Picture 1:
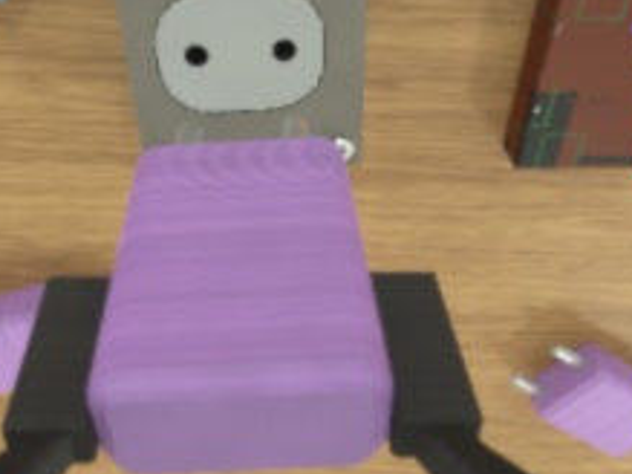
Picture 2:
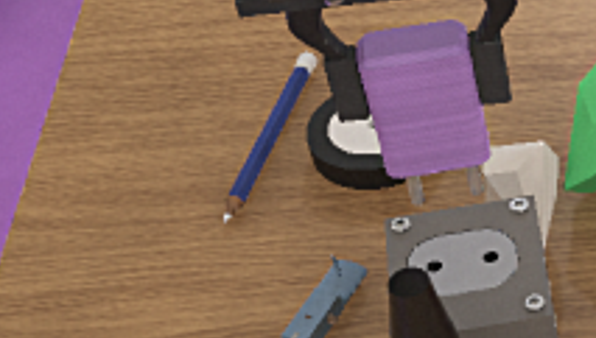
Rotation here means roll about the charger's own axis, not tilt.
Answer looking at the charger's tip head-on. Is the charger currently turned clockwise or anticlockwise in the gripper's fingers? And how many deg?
3° clockwise
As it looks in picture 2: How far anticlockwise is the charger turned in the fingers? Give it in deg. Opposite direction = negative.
3
